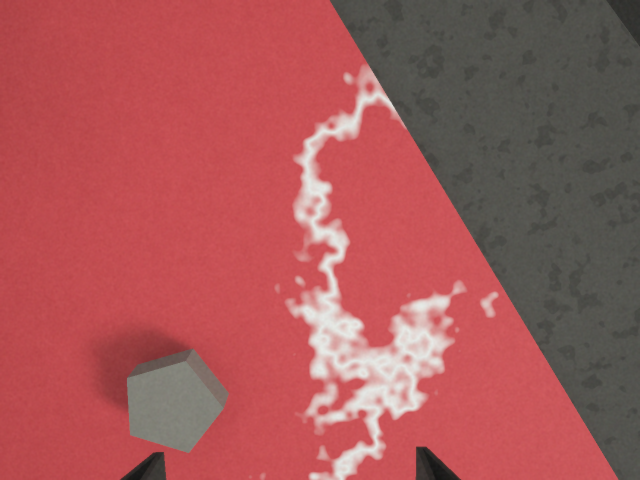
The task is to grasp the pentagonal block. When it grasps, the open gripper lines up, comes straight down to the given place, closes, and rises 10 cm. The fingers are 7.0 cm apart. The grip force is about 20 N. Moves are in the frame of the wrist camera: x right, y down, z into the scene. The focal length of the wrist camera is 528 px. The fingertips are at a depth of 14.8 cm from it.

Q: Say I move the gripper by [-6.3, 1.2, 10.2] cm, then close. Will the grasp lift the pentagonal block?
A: Yes

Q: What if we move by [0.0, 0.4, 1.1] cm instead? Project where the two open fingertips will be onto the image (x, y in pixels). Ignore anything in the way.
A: [176, 470] and [409, 465]

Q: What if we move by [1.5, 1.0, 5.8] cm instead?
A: [248, 433] and [428, 429]

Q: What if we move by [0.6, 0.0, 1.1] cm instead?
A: [195, 456] and [429, 451]

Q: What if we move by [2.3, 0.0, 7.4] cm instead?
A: [272, 394] and [438, 390]

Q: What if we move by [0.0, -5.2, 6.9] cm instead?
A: [215, 270] and [385, 266]

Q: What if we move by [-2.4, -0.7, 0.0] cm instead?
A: [79, 446] and [329, 441]

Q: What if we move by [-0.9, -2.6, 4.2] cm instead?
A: [174, 348] and [368, 343]

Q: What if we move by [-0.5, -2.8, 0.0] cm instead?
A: [148, 372] and [397, 367]
